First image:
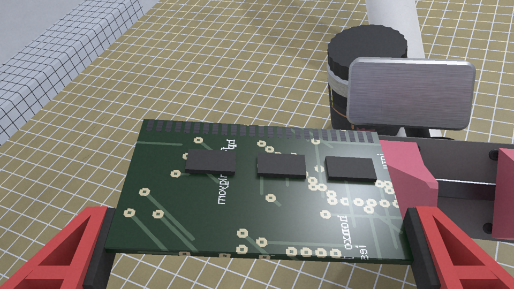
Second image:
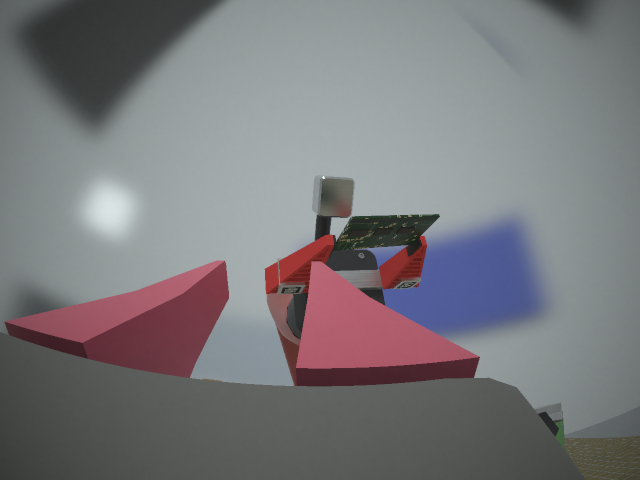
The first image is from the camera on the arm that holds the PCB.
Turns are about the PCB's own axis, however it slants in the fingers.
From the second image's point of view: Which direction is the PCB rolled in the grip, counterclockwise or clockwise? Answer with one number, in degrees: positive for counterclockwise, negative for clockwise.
+4

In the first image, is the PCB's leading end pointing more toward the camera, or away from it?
Away

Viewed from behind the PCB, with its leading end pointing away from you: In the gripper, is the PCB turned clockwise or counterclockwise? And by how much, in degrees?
Clockwise, 4°

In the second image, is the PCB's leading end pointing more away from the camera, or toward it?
Toward

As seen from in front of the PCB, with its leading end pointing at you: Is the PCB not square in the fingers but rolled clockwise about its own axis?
No
